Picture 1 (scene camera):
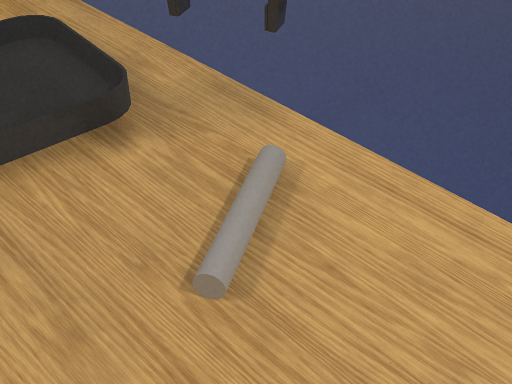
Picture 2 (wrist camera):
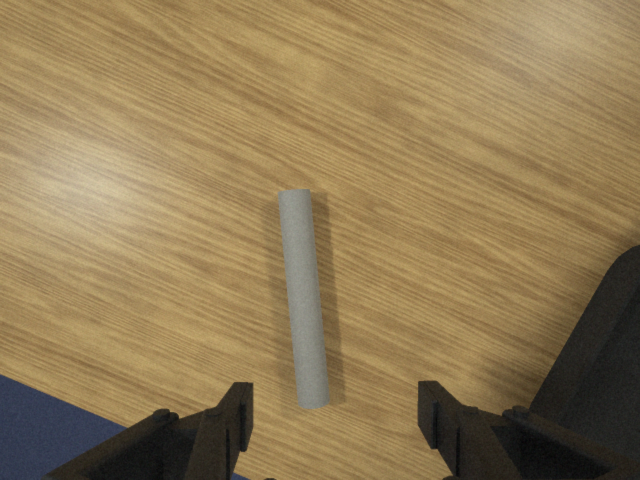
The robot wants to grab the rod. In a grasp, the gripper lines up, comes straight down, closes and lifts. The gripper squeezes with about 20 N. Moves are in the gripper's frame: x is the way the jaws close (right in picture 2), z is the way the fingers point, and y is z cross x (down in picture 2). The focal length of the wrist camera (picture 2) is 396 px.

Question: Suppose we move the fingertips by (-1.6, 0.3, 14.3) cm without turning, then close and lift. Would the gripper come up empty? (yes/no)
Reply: yes
